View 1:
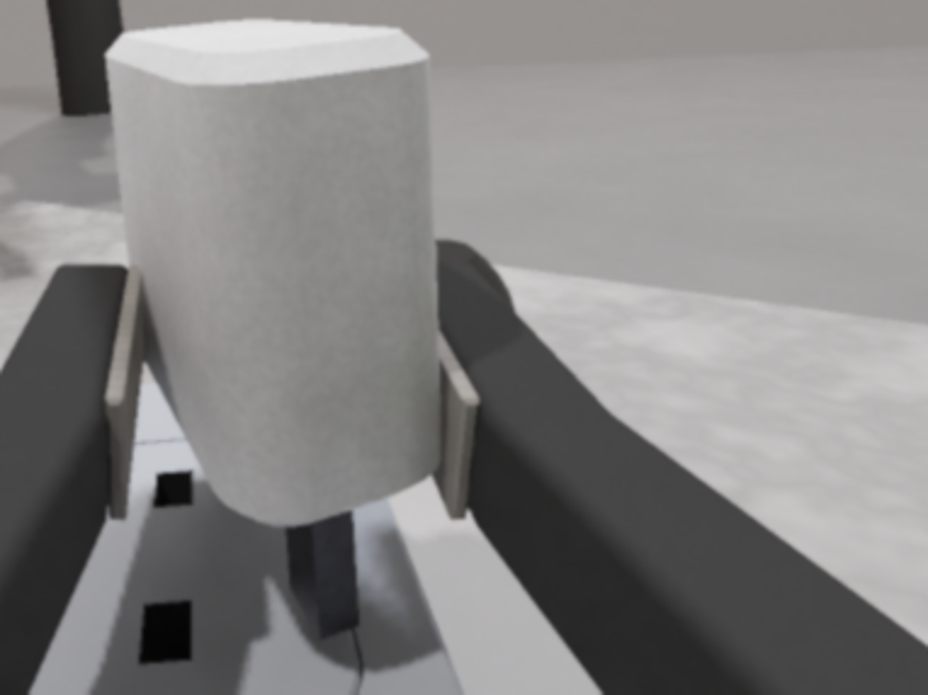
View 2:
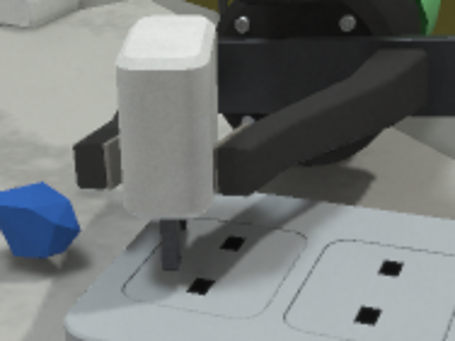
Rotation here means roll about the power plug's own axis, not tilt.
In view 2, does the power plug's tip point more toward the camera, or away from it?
Away

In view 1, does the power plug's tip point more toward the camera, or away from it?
Away

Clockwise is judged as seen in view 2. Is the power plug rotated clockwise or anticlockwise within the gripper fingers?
Anticlockwise
